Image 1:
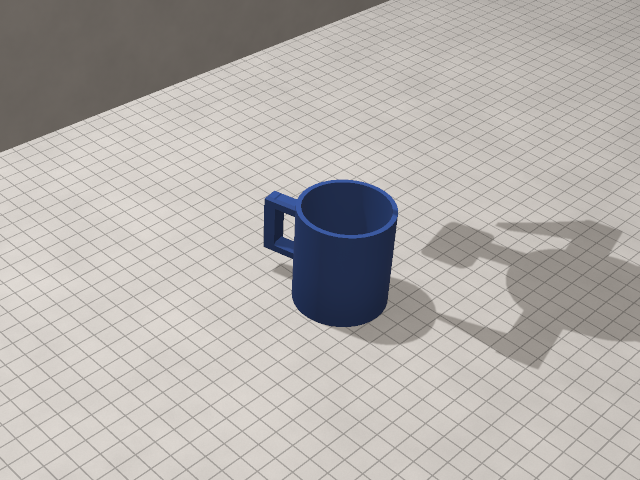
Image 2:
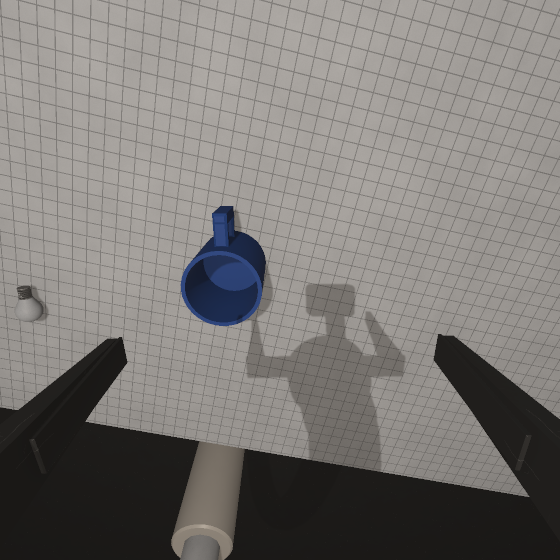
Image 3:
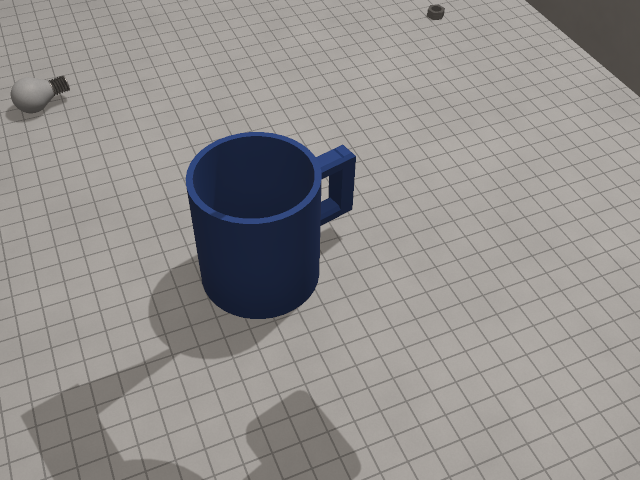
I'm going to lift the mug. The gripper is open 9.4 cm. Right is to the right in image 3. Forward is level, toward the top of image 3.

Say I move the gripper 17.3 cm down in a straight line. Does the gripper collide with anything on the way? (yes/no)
no
